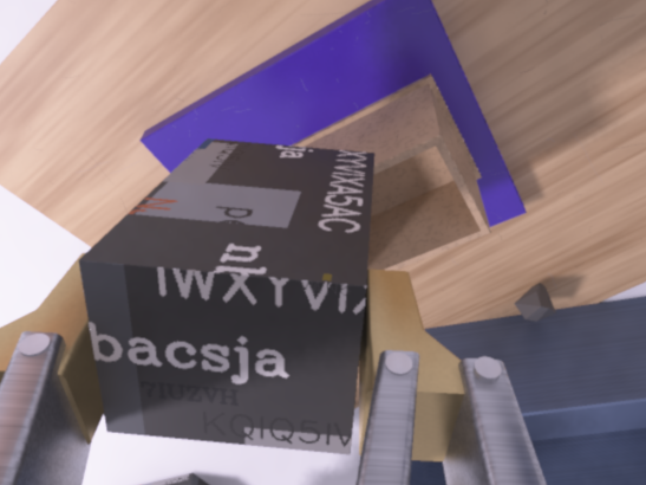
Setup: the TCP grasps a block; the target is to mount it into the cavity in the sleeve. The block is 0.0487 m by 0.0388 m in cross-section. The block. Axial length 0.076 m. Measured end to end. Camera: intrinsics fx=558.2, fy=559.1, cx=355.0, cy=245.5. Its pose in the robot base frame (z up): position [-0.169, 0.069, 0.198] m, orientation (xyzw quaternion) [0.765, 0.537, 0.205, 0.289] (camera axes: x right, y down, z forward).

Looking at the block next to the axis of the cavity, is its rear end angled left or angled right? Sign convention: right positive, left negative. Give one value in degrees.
-3.4
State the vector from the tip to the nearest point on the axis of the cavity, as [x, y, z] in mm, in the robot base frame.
[28.4, 25.2, 0.0]
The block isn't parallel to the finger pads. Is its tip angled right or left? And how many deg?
right, 3.2°
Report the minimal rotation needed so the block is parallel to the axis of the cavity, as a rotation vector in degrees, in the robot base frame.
[2, 15, 0]
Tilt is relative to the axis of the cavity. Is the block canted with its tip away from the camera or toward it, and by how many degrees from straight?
Tip away from the camera, 15.2°
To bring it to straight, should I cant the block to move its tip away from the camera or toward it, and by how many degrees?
Tip toward the camera, 15.2°
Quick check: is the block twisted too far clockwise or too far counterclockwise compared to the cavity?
clockwise
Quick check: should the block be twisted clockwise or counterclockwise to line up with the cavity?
counterclockwise
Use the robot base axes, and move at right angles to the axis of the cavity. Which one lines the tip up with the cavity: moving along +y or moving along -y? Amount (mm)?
+y, 25.2 mm
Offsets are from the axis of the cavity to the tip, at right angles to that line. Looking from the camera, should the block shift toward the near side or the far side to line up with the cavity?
Far side
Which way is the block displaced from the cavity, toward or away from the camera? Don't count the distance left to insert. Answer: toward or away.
toward
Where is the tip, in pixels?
[289, 207]
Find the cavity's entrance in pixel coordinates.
[393, 219]
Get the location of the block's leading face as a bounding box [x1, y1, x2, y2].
[207, 138, 374, 270]
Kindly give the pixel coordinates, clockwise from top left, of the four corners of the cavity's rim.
[302, 207], [435, 145], [481, 230], [358, 279]
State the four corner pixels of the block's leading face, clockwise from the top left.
[207, 138], [374, 152], [364, 270], [212, 256]
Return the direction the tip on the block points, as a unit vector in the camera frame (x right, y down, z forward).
[0.05, -0.44, 0.90]
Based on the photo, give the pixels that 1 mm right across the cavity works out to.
2.9
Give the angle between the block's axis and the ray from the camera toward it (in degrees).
24.3°
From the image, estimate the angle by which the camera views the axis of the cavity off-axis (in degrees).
39.0°
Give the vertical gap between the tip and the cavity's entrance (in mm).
16.8 mm
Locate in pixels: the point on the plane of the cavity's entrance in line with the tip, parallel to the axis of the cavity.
[294, 176]
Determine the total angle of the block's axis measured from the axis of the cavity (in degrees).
15.5°
